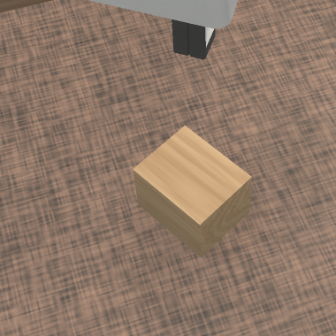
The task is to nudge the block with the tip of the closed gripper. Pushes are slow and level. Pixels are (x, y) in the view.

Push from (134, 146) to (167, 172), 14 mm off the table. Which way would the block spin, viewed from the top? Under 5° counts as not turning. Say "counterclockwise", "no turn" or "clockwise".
no turn
